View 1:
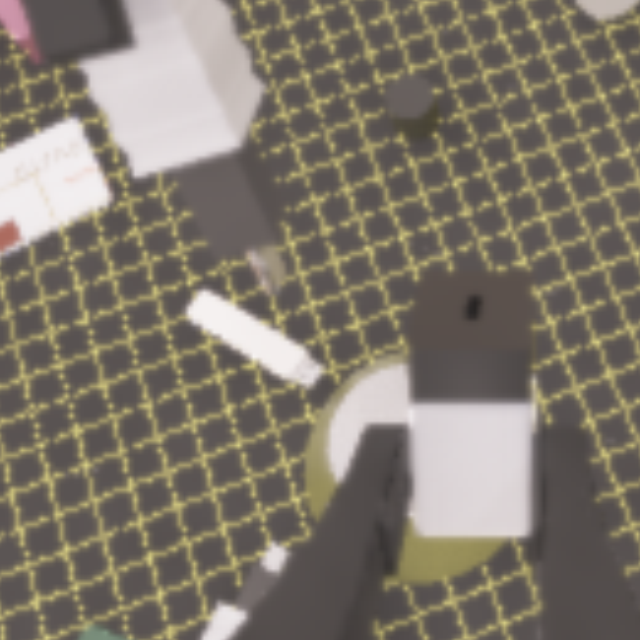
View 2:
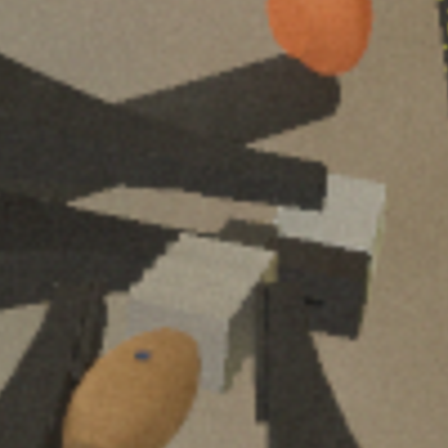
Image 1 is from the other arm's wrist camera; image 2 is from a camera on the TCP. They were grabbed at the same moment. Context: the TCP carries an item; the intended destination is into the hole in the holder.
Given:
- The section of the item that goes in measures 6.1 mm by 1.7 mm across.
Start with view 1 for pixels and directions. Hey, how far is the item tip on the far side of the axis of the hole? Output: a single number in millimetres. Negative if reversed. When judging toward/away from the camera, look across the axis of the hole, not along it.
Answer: -3.5
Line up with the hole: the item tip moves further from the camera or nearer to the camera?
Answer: Further
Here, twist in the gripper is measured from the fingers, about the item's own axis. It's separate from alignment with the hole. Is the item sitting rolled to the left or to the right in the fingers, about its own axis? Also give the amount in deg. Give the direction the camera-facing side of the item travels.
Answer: Can't tell exactly from this view: somewhere between 14° left and 19° right. I'd look again from closer, or from another side.
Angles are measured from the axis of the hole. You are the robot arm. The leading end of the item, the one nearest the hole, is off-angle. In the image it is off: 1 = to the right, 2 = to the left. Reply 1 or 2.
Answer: 1
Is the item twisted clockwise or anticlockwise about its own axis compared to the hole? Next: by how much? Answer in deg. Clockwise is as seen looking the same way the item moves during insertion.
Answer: Can't tell exactly from this view: somewhere between 4° clockwise and 29° anticlockwise. A closer look or another angle would help.
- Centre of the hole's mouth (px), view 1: [473, 307]
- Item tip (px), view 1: [275, 281]
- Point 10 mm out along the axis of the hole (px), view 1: [471, 237]
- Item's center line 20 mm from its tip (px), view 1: [206, 138]
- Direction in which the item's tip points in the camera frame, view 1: [0.28, 0.84, 0.47]
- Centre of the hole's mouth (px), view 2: [308, 301]
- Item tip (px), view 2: [263, 227]
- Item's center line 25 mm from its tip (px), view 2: [216, 289]
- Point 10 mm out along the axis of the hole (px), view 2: [296, 340]
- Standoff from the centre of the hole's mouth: 7.6 mm
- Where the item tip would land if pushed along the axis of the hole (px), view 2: [274, 199]
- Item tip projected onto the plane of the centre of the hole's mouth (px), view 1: [281, 336]
